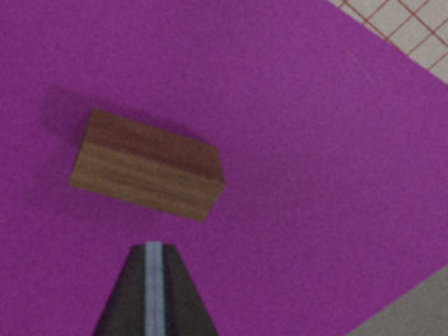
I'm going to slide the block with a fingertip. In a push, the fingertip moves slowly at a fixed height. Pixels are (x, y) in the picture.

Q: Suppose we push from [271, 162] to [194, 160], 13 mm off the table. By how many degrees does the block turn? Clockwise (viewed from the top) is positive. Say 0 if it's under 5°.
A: 0
